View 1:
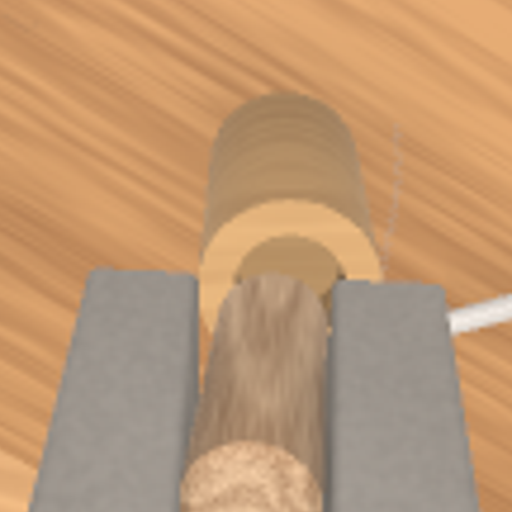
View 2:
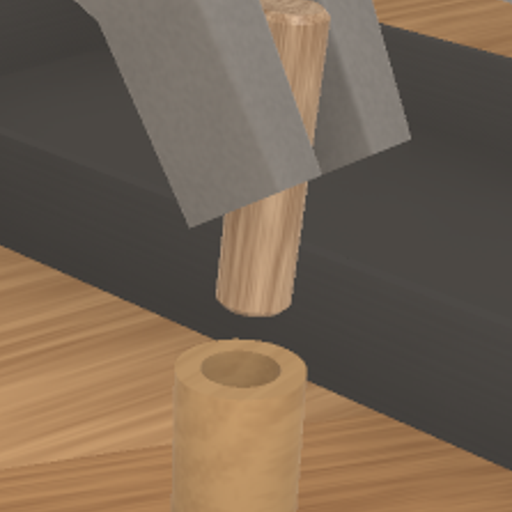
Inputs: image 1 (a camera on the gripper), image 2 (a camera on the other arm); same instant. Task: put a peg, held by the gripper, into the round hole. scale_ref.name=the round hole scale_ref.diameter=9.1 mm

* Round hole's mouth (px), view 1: [289, 288]
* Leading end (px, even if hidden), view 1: [272, 322]
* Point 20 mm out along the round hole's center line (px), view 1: [294, 395]
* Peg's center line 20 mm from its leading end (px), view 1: [259, 429]
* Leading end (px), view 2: [252, 303]
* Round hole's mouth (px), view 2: [240, 368]
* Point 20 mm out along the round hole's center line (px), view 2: [248, 197]
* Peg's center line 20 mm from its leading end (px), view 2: [274, 124]
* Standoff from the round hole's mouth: 7 mm
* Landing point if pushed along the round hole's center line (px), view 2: [249, 364]
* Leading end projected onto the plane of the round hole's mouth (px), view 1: [271, 286]
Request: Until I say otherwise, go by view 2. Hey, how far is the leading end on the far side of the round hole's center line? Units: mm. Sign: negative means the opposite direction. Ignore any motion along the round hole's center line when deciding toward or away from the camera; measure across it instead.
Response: 1
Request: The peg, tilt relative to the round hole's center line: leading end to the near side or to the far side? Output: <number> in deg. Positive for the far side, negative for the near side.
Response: -1
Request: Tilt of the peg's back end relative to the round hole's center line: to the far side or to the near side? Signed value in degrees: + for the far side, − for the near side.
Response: 1
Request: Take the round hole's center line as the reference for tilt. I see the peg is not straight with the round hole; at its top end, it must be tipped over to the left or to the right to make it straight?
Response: It must be tipped to the left.
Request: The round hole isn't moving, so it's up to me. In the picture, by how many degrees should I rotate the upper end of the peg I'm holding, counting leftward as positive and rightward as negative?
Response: 4°
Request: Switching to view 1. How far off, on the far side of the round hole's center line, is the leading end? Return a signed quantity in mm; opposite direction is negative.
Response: 0
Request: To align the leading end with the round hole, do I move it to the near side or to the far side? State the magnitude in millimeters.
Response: 0 mm
